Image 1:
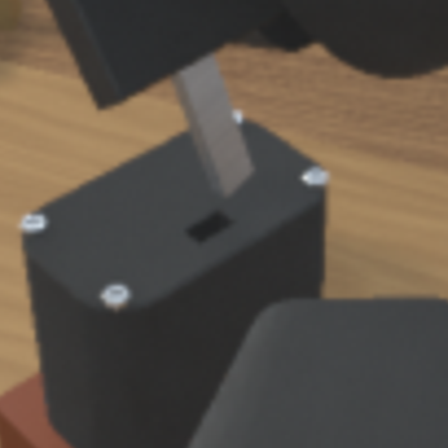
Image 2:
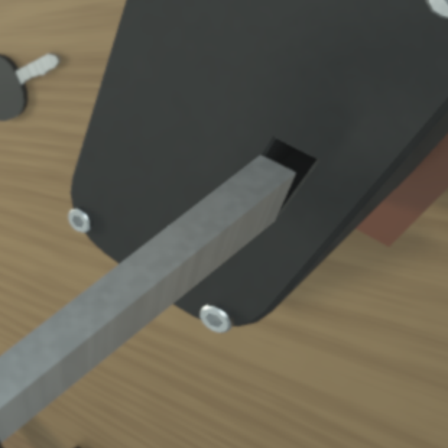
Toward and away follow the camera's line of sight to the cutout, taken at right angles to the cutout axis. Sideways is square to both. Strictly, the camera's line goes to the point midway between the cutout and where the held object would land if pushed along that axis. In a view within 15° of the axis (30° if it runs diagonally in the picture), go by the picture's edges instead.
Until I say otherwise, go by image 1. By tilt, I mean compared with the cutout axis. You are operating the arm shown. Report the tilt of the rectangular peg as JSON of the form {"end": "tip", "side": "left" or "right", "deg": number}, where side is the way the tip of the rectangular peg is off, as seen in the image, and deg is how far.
{"end": "tip", "side": "right", "deg": 13}

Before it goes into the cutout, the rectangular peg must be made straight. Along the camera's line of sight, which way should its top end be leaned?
Away from the camera

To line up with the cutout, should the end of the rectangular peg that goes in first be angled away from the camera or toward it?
toward

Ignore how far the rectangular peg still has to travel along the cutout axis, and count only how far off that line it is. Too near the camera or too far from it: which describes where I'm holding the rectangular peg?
Too far from it.

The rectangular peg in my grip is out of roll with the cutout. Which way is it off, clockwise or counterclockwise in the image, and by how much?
Counterclockwise, by 5°.

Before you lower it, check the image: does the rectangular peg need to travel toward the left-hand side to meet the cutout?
Yes

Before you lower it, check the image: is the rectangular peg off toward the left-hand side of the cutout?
No
